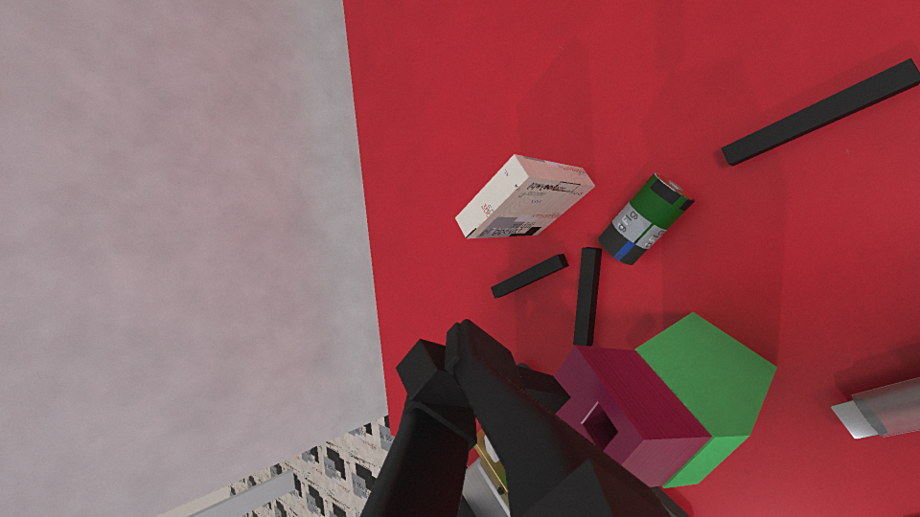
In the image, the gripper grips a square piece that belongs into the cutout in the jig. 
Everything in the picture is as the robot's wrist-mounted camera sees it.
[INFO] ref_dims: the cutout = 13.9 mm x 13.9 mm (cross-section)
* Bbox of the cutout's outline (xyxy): [581, 402, 617, 453]
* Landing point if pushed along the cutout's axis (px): [577, 396]
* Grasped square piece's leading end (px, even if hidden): [552, 396]

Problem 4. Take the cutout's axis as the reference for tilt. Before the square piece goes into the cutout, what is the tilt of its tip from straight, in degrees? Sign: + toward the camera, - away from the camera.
-24°

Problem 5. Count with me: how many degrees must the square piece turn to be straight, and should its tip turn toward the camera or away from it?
24 degrees, toward the camera.
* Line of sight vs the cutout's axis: 45°
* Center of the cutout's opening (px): [598, 427]

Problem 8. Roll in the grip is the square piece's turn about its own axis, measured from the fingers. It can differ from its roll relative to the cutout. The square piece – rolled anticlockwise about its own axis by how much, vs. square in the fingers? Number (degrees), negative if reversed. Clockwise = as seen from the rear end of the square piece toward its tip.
3

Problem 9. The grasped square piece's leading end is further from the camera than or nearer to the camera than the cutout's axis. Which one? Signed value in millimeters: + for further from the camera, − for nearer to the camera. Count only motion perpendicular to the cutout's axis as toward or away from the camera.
10.3
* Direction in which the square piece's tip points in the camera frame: [0.63, 0.34, 0.70]
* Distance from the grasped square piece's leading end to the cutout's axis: 16.3 mm
